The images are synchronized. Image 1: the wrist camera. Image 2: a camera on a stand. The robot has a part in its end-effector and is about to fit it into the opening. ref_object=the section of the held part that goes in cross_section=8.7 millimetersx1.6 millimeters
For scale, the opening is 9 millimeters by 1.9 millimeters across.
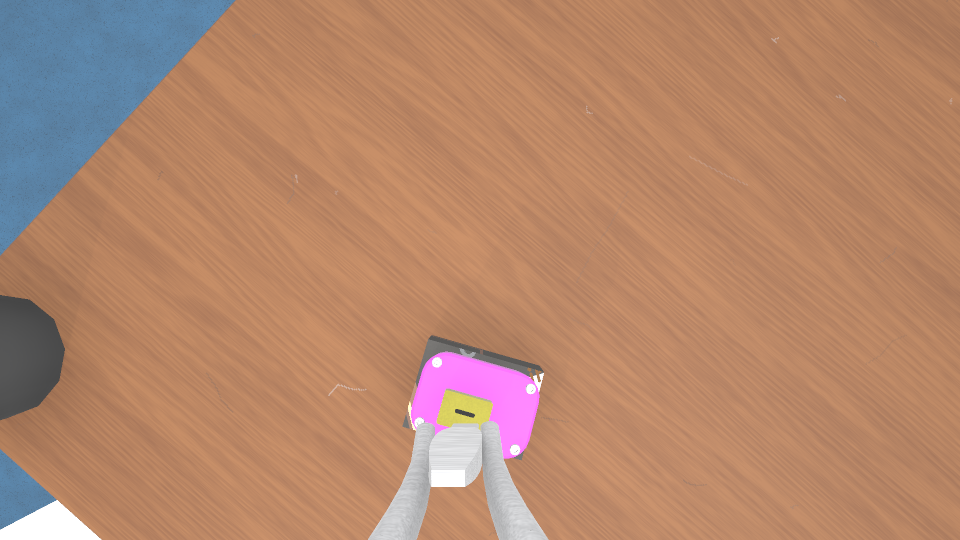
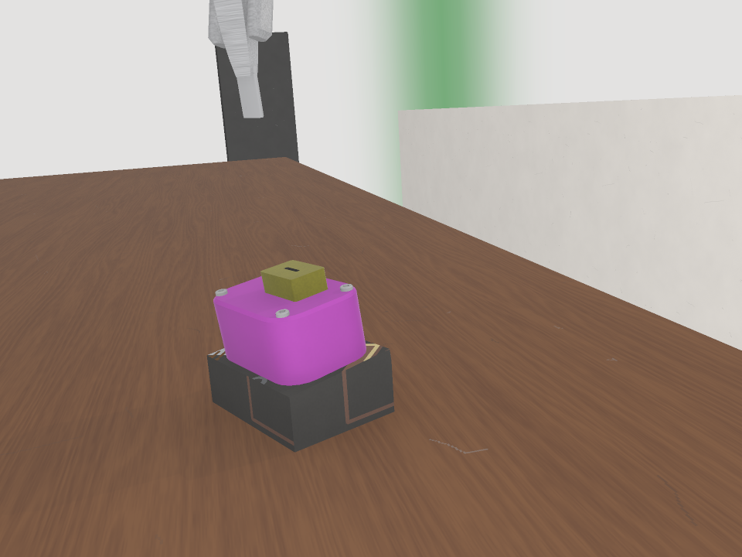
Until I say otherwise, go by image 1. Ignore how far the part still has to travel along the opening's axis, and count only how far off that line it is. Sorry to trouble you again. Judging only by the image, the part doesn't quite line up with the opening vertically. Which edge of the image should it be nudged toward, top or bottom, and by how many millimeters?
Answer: Bottom, 3.9 mm

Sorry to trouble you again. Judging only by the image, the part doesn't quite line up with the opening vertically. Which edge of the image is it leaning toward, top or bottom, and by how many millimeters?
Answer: Top, 3.9 mm

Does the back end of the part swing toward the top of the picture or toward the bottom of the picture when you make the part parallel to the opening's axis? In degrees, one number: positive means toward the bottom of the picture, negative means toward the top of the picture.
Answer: 1

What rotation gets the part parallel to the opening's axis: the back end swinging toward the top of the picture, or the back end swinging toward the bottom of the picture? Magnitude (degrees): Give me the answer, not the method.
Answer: 1° down

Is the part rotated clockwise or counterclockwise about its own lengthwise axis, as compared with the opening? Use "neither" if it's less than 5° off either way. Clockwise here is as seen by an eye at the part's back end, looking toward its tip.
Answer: counterclockwise

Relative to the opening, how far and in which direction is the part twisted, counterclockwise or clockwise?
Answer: It's twisted 16° counterclockwise.

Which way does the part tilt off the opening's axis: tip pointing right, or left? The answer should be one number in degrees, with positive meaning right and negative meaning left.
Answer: 3
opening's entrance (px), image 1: (464, 413)
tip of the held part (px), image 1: (465, 425)
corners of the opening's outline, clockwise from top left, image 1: (455, 408), (475, 413), (474, 418), (454, 412)
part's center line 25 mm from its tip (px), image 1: (461, 439)
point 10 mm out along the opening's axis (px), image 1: (465, 416)
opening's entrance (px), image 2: (291, 269)
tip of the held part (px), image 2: (253, 117)
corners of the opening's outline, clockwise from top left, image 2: (283, 268), (287, 267), (300, 270), (296, 271)
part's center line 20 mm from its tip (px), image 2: (243, 56)
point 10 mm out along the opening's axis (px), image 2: (286, 243)
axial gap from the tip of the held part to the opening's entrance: 56.0 mm
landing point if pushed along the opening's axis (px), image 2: (285, 272)
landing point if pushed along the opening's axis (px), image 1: (464, 404)
